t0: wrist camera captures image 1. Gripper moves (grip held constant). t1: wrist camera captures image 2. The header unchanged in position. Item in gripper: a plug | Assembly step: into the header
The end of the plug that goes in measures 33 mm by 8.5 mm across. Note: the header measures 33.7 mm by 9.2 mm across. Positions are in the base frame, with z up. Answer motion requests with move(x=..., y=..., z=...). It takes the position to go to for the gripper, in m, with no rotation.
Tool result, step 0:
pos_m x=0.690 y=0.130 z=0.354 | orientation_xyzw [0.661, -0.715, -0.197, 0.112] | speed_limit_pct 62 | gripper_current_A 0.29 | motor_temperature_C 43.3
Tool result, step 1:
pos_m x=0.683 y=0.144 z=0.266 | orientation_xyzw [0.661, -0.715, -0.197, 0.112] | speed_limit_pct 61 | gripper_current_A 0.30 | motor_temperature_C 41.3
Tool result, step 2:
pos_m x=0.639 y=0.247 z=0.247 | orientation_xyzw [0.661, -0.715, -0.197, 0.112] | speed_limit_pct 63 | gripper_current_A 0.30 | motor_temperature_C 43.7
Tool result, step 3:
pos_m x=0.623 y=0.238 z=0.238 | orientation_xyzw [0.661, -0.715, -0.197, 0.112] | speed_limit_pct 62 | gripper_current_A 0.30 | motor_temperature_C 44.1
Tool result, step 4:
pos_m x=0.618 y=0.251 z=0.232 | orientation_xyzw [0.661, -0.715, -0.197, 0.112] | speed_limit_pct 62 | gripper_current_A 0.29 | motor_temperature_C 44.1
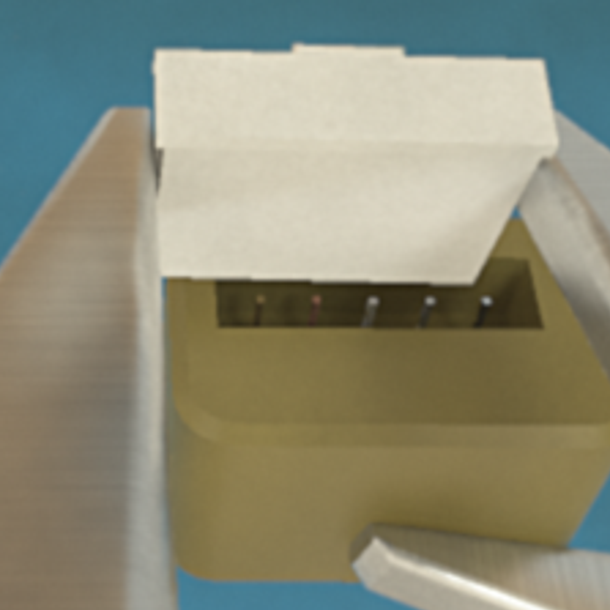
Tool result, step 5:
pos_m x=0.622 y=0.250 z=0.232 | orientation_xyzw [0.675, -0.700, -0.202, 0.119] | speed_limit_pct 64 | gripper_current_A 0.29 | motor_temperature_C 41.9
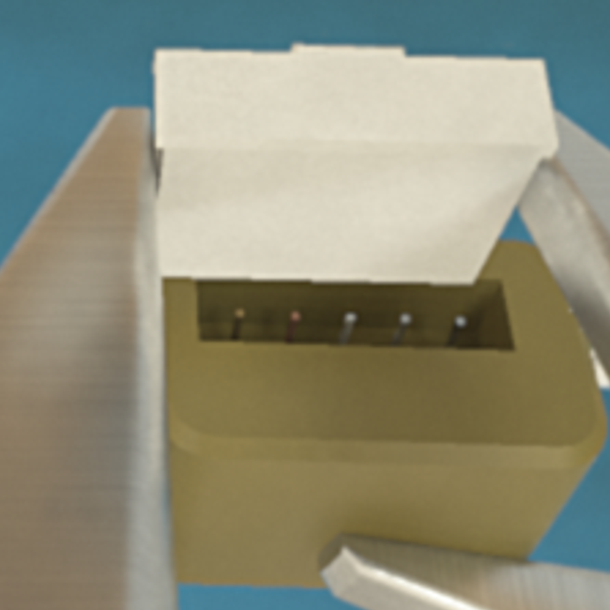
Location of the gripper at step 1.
x=0.683 y=0.144 z=0.266
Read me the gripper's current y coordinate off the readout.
0.250
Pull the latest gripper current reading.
0.29 A
